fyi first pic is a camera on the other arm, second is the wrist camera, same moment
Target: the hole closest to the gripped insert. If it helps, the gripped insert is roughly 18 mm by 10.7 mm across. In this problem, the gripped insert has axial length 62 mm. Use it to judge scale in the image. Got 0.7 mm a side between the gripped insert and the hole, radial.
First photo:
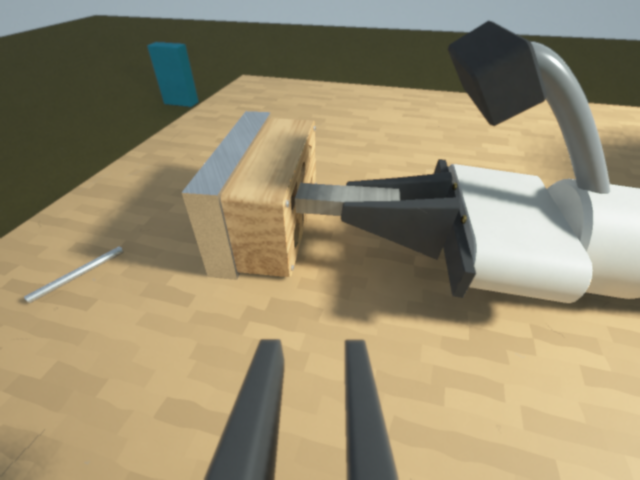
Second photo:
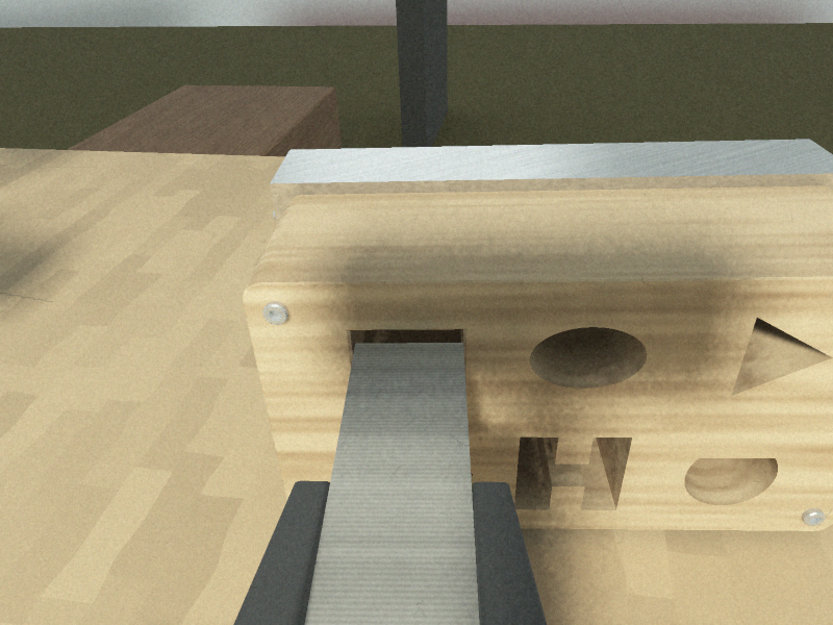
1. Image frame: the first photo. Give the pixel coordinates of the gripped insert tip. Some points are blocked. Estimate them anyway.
(298, 197)
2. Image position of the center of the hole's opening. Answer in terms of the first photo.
(294, 197)
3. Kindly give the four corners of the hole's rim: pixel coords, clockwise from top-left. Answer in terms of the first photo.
(296, 181), (297, 197), (291, 214), (290, 198)
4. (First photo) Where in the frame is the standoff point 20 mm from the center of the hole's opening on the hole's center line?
(325, 200)
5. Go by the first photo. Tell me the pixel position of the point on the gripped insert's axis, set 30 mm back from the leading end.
(345, 200)
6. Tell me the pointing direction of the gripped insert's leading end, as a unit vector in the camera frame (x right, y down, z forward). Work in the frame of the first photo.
[-0.99, -0.08, 0.10]
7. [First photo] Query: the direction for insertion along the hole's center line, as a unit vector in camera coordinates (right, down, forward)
[-0.99, -0.08, 0.11]
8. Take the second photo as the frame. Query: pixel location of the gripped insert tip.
(410, 368)
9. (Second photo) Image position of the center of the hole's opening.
(407, 359)
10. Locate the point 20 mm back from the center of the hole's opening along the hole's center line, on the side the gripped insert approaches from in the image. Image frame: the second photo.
(401, 443)
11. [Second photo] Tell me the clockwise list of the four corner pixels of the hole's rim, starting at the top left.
(349, 331), (463, 331), (463, 385), (355, 386)
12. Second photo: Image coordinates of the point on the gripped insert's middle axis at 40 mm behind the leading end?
(398, 583)
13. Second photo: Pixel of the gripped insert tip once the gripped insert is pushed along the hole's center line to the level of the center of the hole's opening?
(410, 359)
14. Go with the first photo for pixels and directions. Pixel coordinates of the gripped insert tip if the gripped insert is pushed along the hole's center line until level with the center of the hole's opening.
(294, 197)
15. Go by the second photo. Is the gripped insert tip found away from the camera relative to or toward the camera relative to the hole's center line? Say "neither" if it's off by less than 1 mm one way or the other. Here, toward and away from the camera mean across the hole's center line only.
neither
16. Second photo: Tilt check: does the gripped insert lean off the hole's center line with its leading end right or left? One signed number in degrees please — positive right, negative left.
0
